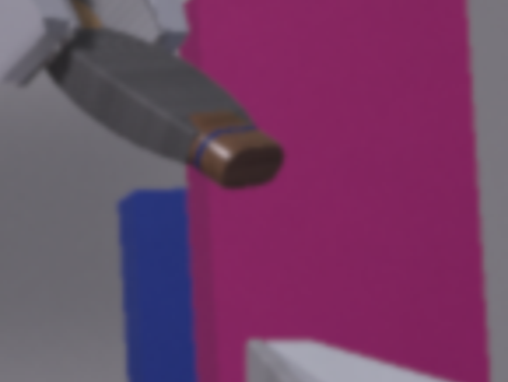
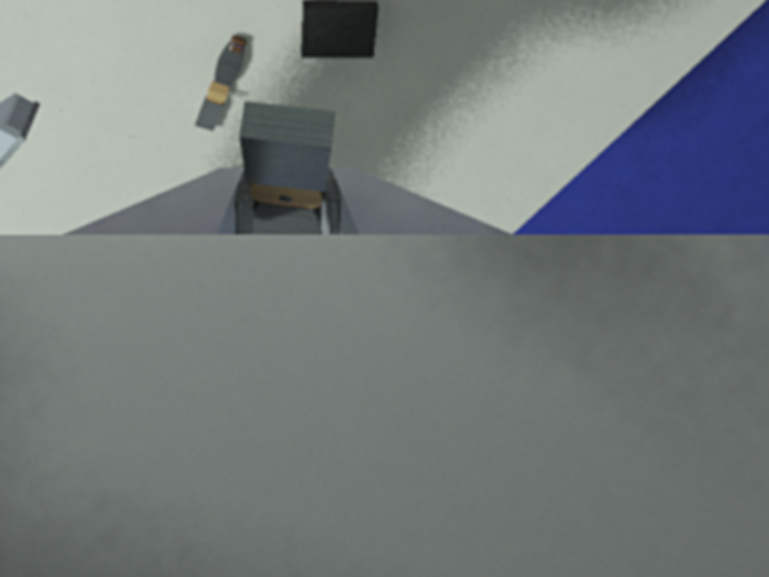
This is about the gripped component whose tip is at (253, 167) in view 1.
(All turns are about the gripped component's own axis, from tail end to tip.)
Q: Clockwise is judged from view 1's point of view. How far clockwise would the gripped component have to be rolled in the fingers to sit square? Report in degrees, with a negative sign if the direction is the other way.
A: 7
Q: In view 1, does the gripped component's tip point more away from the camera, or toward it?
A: Toward
